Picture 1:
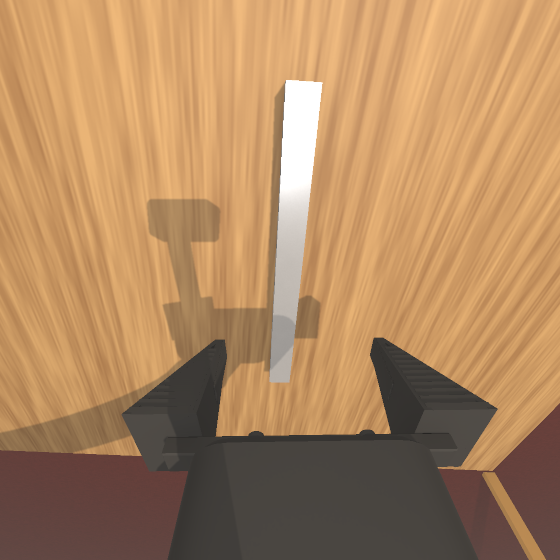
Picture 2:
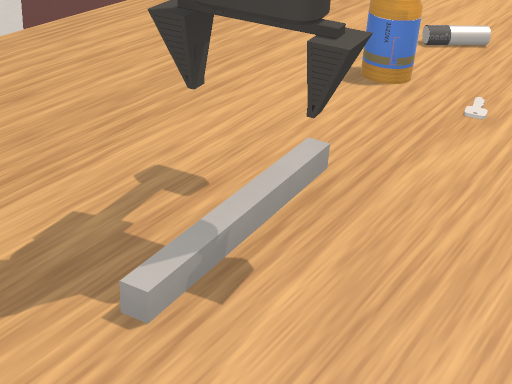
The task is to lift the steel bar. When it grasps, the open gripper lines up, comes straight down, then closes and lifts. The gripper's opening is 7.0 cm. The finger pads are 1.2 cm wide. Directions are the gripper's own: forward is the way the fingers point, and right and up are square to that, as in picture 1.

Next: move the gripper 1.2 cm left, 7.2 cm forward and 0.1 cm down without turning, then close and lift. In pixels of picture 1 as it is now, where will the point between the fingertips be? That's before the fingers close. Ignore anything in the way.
(275, 272)

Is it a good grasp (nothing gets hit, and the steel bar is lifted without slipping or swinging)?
Yes

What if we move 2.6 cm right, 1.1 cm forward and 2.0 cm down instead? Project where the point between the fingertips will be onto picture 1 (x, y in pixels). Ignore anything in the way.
(343, 358)

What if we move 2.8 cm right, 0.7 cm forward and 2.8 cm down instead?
(347, 374)
